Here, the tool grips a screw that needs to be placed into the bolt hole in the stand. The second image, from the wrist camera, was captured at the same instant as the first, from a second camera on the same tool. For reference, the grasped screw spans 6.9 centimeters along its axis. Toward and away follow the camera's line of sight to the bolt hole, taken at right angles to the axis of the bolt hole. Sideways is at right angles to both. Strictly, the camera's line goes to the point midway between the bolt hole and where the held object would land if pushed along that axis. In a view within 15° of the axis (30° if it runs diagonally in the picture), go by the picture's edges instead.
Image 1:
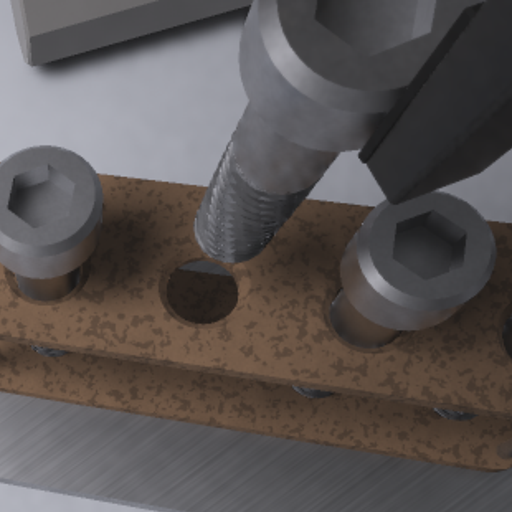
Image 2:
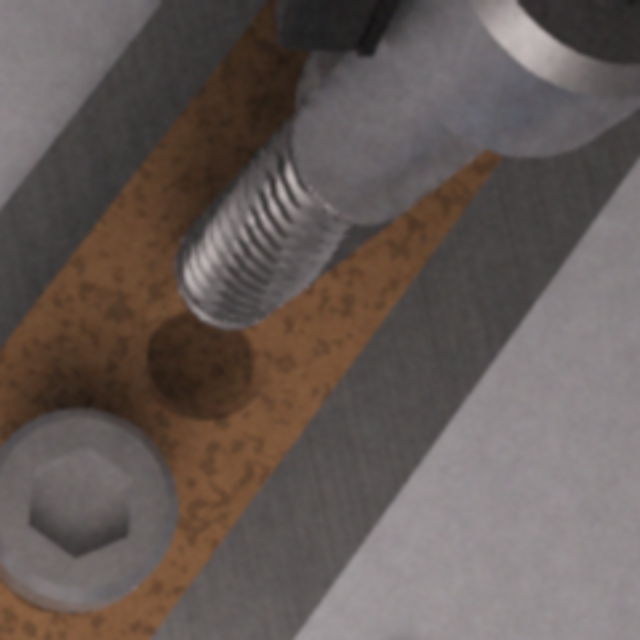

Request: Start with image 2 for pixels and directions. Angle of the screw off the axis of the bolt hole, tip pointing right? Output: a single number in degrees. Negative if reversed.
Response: -10
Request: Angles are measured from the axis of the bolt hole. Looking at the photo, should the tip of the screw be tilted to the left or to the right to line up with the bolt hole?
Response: To the right.
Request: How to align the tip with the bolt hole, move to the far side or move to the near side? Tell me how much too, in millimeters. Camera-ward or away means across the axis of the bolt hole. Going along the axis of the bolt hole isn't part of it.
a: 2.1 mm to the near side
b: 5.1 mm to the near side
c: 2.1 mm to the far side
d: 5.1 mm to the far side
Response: a
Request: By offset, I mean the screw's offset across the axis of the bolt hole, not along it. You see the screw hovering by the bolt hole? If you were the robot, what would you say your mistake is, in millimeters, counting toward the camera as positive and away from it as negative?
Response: -2.1 mm
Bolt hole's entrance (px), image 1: (204, 286)
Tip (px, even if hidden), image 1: (232, 226)
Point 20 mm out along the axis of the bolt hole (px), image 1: (220, 241)
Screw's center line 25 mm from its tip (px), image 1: (266, 171)
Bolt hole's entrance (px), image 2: (203, 354)
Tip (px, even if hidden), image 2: (227, 273)
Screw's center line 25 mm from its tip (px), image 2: (318, 190)
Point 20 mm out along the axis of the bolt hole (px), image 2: (236, 300)
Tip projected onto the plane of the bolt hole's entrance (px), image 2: (194, 333)
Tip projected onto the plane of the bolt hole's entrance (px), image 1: (214, 275)
